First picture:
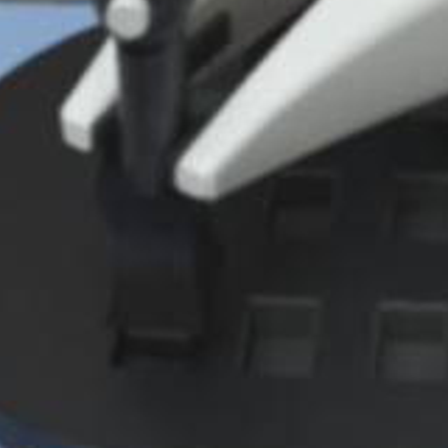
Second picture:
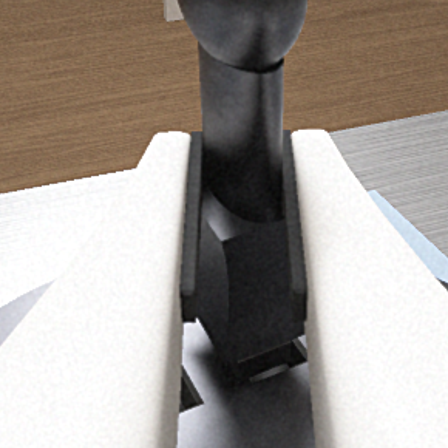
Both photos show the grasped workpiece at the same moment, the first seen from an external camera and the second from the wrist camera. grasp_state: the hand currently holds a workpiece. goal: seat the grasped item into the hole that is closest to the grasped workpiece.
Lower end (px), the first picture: (168, 327)
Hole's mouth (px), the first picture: (148, 329)
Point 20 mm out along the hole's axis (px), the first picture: (134, 207)
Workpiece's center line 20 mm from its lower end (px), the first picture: (160, 205)
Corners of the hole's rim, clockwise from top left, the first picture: (124, 294), (188, 297), (173, 366), (108, 363)
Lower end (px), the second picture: (244, 341)
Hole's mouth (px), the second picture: (258, 335)
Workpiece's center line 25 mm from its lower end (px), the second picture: (241, 201)
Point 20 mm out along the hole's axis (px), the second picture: (263, 226)
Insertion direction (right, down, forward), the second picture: [-0.01, 0.85, 0.53]
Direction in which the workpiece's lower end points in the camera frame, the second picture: [0.03, 0.84, 0.54]
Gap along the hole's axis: 0.3 mm
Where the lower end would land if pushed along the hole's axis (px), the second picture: (244, 343)
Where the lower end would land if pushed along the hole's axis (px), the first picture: (168, 328)
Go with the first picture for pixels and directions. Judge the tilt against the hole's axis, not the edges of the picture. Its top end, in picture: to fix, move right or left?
left
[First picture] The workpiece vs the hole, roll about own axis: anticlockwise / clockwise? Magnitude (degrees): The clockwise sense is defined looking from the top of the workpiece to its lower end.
1° clockwise
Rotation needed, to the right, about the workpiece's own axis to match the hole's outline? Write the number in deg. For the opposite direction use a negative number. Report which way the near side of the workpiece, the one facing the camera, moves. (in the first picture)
1
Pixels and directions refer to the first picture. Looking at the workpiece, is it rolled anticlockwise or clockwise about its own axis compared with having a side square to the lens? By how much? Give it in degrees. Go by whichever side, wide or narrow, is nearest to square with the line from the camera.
12° clockwise
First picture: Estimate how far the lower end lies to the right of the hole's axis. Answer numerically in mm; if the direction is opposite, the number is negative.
2.5
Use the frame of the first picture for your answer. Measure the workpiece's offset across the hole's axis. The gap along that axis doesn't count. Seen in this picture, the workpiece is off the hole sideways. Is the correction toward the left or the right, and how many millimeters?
Toward the left, 2.5 mm
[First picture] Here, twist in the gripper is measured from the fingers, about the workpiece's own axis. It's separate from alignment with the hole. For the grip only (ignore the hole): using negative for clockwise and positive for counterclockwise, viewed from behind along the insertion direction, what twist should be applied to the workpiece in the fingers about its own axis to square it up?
-26°
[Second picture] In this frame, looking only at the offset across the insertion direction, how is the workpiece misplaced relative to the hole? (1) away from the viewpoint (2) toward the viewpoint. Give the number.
2
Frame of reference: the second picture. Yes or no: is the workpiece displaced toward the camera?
Yes
